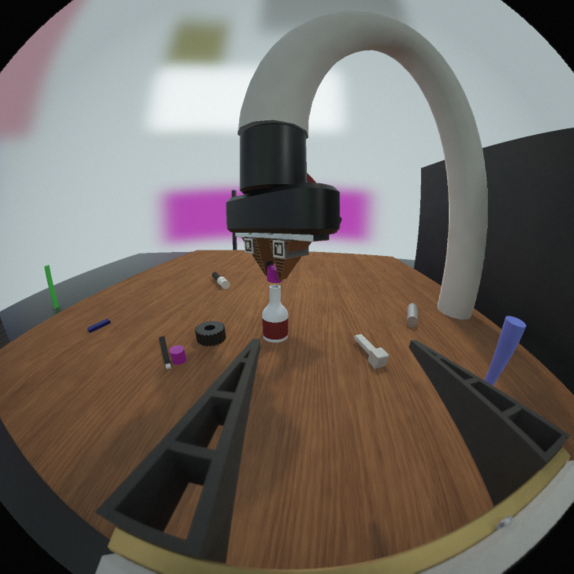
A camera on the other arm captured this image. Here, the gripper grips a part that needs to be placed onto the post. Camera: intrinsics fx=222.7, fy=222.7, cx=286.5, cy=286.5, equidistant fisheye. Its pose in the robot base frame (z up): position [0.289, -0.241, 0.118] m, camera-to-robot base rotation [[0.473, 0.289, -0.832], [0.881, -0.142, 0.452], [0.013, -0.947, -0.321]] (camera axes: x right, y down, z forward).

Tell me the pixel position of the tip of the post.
[274, 286]
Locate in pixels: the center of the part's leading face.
[274, 280]
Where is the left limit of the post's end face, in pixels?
[269, 286]
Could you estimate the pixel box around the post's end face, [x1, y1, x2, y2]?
[269, 284, 280, 288]
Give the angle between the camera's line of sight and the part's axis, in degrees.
68
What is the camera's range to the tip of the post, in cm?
25.7 cm
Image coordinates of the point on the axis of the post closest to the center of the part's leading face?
[274, 276]
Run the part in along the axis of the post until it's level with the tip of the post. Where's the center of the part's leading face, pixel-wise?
[274, 290]
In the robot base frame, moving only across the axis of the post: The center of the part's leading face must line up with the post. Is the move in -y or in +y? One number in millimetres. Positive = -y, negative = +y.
-5.7
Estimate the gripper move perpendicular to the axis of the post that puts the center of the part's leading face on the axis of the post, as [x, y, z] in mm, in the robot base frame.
[-11.3, 5.7, 0.0]
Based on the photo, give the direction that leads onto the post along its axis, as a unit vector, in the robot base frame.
[0.00, 0.00, -1.00]
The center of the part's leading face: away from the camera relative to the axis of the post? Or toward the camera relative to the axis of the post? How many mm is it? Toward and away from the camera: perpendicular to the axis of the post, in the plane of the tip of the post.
Can't tell exactly from this view: somewhere between 21.0 mm toward and 5.0 mm toward. A closer look or another angle would help.
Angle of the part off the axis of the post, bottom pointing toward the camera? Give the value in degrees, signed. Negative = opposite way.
-5
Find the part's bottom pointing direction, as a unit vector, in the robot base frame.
[-0.10, -0.02, -0.99]
